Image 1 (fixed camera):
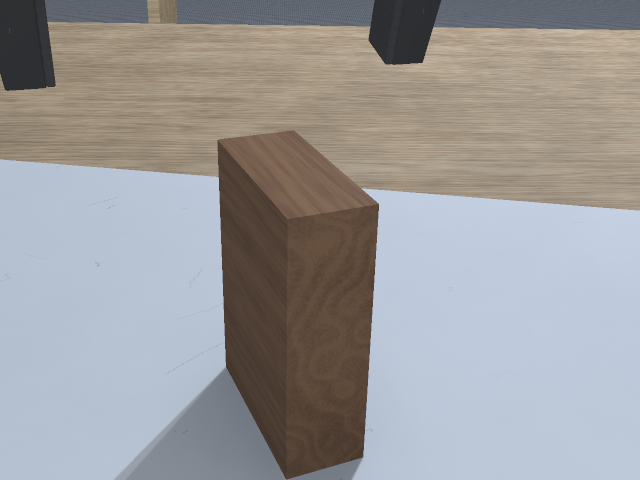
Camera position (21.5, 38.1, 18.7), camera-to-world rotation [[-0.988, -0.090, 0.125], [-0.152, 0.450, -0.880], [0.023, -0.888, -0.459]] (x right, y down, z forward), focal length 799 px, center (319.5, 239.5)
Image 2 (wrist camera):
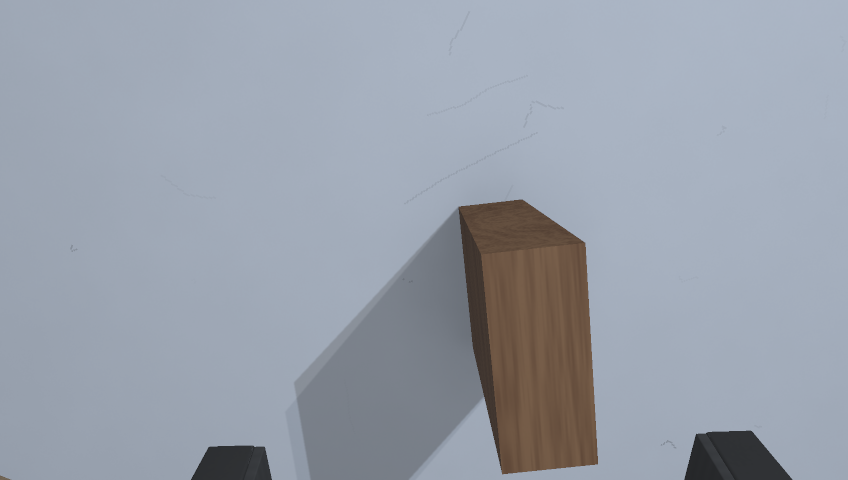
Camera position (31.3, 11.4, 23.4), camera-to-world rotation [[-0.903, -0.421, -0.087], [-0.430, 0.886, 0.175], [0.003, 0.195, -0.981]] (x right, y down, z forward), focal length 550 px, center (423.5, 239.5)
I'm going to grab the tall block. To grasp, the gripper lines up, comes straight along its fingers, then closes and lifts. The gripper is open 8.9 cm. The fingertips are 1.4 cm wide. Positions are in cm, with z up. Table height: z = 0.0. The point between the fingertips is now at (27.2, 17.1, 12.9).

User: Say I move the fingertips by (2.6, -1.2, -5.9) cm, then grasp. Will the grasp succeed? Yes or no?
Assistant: No

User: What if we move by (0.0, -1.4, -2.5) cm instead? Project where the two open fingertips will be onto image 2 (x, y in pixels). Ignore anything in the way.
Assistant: (318, 363) and (671, 353)
